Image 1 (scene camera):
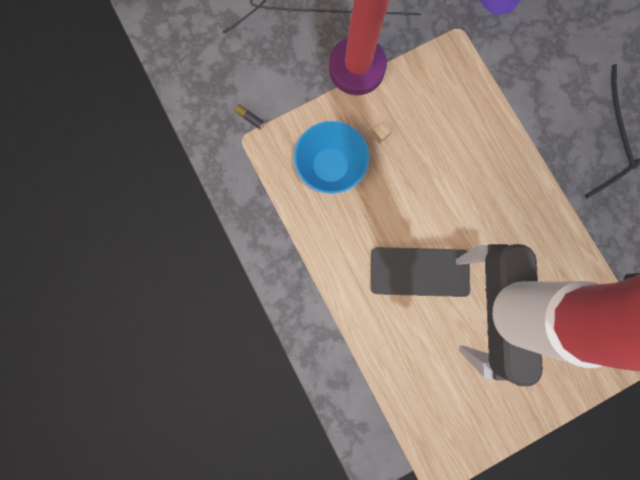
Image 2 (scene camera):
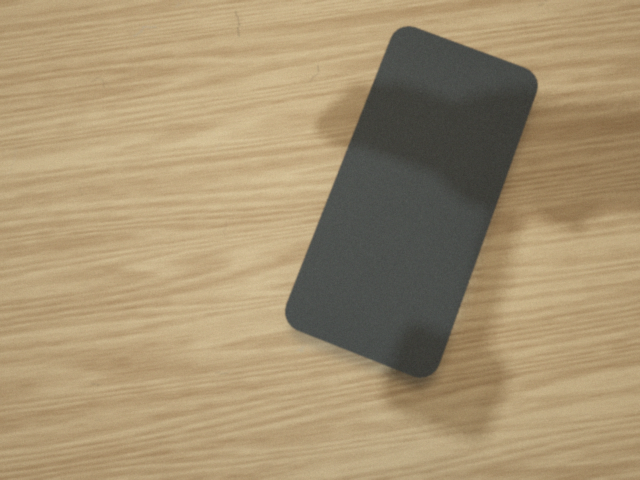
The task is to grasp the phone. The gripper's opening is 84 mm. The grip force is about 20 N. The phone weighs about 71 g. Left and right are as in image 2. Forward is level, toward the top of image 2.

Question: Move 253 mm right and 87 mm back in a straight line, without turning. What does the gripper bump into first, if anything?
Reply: Nothing
